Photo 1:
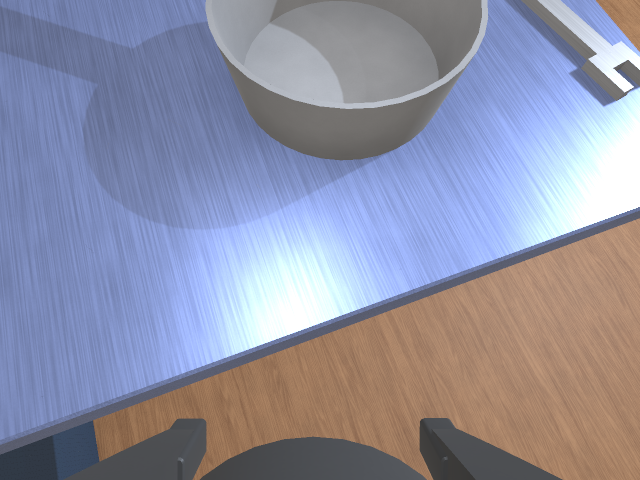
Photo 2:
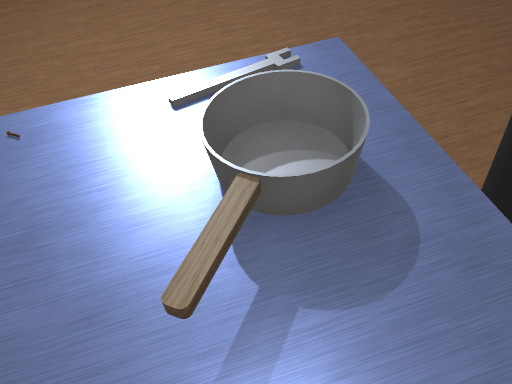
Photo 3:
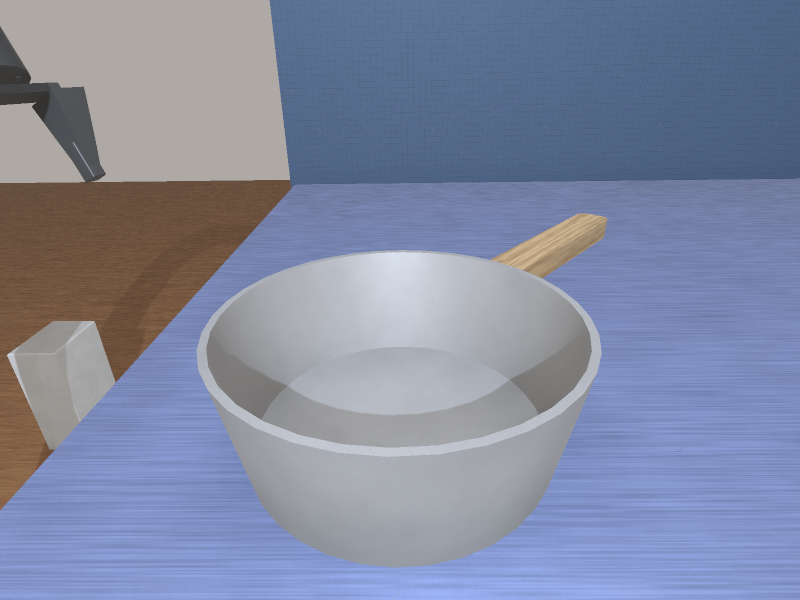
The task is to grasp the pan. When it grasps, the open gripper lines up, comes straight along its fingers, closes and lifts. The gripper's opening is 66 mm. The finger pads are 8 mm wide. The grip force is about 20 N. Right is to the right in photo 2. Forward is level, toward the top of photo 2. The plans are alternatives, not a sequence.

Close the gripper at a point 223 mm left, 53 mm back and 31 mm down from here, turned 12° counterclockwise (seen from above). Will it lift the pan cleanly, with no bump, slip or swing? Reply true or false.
false

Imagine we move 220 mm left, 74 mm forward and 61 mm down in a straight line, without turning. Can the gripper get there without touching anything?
No.

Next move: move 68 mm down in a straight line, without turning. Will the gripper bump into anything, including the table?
No
